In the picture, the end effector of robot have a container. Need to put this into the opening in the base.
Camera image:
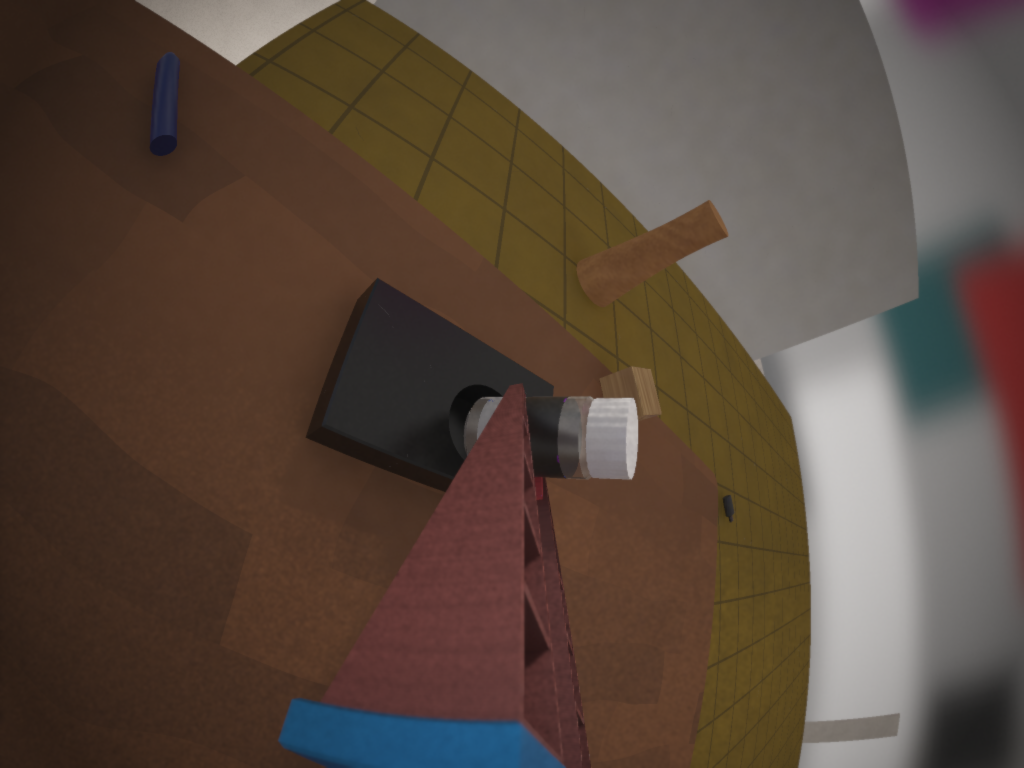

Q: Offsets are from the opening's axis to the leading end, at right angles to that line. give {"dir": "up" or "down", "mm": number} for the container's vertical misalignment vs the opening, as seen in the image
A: {"dir": "down", "mm": 1.7}
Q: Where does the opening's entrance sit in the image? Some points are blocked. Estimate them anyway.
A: (486, 427)
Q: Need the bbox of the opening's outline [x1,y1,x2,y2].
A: [448, 384, 519, 472]
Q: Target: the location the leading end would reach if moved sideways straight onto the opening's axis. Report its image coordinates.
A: (499, 423)
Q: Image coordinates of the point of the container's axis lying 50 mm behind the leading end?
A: (619, 438)
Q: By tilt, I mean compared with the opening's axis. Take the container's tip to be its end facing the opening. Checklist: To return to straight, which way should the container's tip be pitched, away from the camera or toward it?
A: The tip should be pitched 18° away from the camera.
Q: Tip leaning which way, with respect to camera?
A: Toward the camera.
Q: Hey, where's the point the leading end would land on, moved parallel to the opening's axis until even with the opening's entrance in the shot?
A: (467, 438)
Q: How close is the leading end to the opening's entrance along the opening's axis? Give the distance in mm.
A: 7.9 mm
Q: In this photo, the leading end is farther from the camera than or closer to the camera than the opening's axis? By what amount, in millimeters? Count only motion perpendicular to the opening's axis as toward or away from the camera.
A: closer, 10.9 mm
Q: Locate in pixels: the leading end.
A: (480, 434)
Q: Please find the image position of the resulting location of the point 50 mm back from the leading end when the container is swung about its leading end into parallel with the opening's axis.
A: (592, 396)
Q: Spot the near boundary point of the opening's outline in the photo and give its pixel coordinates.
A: (451, 439)
